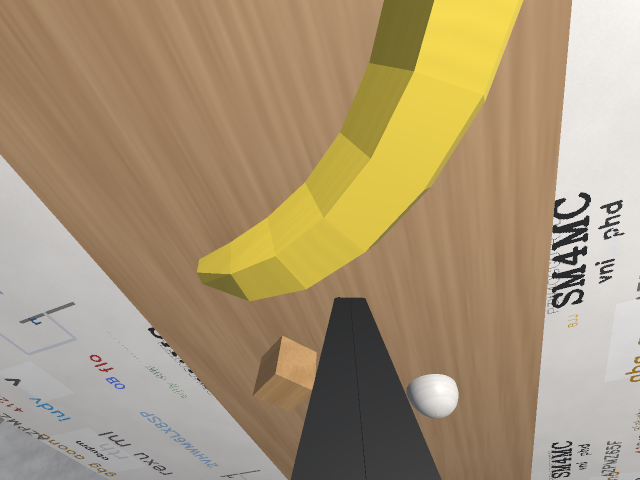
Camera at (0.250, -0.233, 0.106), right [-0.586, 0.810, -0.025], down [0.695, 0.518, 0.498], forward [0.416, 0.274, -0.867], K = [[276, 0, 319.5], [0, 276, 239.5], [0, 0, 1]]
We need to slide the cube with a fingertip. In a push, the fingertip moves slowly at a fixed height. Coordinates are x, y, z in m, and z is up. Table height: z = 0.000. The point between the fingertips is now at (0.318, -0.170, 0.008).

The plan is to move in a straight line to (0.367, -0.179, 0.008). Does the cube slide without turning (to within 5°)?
No.
